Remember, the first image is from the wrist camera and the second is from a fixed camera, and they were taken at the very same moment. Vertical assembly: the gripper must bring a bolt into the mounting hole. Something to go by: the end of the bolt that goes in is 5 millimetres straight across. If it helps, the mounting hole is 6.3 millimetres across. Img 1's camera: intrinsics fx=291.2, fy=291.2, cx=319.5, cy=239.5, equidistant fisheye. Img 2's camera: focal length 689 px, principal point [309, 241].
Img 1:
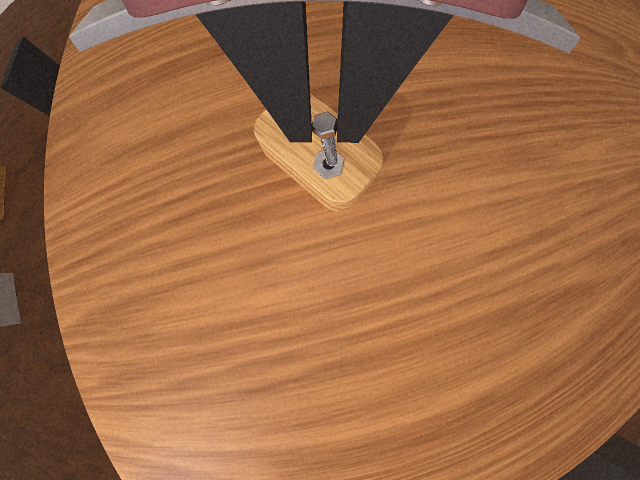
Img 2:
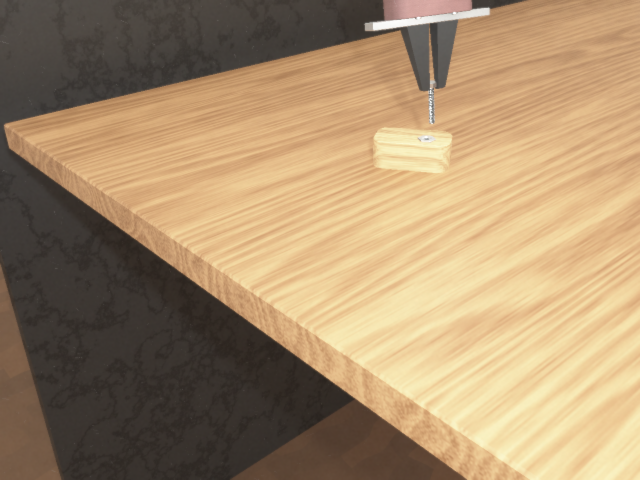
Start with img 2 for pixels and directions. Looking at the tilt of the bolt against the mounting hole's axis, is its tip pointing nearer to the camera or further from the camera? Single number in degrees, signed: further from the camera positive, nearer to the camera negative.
3
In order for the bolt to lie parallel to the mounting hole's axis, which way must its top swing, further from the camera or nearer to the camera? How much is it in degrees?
further, 3 degrees
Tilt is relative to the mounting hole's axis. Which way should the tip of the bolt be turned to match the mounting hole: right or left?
Left
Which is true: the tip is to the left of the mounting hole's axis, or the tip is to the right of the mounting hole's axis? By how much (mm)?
right, 3.7 mm
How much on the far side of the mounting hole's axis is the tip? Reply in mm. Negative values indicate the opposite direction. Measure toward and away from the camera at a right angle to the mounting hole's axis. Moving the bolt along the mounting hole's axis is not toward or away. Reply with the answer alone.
-2.9
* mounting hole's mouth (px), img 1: [328, 162]
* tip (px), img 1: [332, 161]
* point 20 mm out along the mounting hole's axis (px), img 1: [329, 147]
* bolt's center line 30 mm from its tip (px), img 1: [326, 130]
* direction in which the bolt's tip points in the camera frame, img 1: [0.11, 0.09, 0.99]
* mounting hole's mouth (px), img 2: [426, 138]
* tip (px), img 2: [432, 123]
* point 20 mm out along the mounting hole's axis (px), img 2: [428, 116]
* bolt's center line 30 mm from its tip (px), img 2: [431, 89]
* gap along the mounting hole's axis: 14.9 mm
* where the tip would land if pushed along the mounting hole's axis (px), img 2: [430, 139]
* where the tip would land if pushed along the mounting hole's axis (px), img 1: [331, 171]
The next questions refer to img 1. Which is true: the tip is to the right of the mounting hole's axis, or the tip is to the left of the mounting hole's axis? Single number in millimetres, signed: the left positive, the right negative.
-1.6
